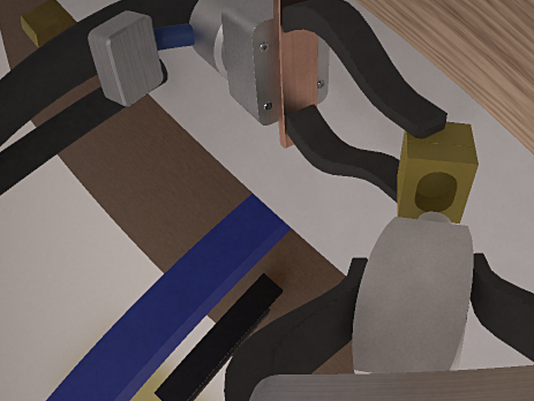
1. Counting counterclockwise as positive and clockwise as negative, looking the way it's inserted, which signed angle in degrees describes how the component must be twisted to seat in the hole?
-8.7°

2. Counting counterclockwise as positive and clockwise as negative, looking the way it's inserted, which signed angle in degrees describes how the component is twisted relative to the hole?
8.7°

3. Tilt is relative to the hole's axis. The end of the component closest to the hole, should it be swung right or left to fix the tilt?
It should be swung left.

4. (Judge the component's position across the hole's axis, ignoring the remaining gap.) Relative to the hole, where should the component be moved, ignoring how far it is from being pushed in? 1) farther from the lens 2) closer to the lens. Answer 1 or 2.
2

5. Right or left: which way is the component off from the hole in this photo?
It's off to the left.
